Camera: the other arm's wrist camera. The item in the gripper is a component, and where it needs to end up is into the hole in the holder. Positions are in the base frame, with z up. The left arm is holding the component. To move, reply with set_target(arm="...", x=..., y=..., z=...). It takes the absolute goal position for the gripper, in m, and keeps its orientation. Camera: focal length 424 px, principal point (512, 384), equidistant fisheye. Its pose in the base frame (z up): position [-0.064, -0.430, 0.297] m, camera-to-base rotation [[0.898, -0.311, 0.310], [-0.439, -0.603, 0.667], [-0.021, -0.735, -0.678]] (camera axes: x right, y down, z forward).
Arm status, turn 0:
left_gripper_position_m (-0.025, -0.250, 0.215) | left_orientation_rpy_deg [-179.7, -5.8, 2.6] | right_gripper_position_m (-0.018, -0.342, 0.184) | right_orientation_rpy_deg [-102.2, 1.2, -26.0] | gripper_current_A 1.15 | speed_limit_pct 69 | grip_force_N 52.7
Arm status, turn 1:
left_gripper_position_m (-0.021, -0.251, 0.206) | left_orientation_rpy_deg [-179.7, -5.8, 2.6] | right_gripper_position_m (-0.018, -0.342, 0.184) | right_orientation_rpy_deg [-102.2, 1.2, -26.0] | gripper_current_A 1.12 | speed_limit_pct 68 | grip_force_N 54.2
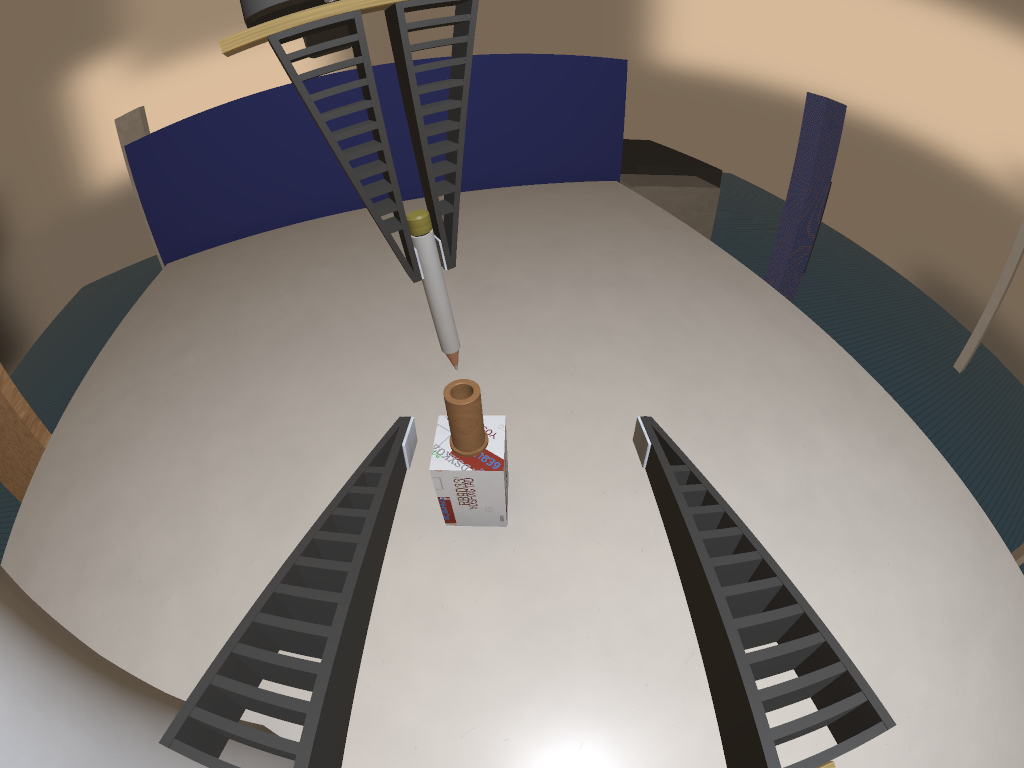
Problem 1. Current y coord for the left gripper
-0.251 m
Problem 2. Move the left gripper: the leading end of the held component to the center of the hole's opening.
set_target(arm="left", x=-0.020, y=-0.252, z=0.190)
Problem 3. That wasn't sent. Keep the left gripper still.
set_target(arm="left", x=-0.021, y=-0.251, z=0.206)
